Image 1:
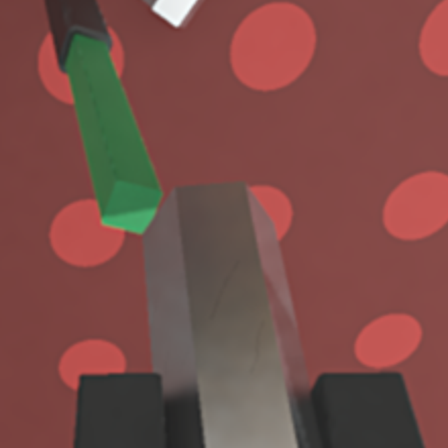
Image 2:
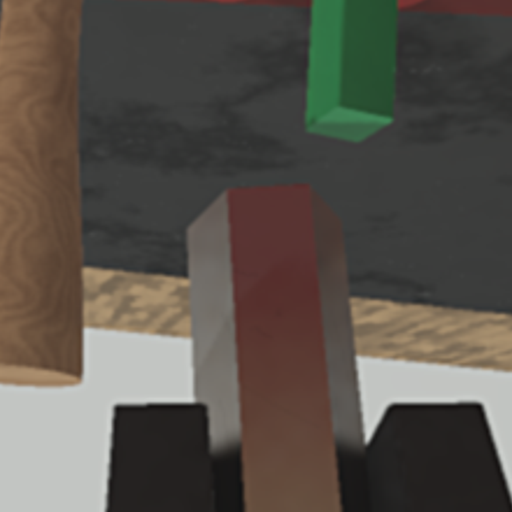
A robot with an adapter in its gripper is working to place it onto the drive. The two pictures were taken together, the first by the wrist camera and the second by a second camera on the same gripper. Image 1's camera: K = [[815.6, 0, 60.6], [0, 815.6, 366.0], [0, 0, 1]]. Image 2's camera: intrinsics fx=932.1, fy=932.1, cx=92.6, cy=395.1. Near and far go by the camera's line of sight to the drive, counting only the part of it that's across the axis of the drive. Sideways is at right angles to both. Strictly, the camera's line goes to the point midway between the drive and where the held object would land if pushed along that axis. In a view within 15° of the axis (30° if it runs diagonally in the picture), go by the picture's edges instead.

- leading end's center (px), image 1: [207, 226]
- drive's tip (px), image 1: [131, 208]
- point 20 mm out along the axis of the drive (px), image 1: [157, 292]
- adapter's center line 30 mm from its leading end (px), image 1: [239, 444]
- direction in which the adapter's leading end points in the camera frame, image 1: [0.01, -0.79, 0.61]
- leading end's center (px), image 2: [263, 222]
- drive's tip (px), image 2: [348, 125]
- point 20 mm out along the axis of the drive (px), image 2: [338, 322]
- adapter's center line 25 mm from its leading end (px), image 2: [281, 459]
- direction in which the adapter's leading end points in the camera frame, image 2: [0.00, -0.93, 0.37]
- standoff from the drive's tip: 9.8 mm
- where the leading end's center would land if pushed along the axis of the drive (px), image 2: [269, 129]
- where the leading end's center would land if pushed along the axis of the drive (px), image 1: [191, 189]

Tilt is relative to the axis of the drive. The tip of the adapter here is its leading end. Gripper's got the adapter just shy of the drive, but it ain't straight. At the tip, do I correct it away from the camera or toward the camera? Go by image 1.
Away

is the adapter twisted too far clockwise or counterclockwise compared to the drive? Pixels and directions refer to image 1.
clockwise

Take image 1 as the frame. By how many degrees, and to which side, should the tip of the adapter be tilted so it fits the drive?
10° to the left

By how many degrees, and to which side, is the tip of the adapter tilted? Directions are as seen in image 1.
10° to the right

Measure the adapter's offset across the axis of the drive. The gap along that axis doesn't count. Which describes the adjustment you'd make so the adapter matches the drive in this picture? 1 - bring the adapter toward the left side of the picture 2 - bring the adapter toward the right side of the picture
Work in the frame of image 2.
2

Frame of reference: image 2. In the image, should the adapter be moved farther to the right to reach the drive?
Yes
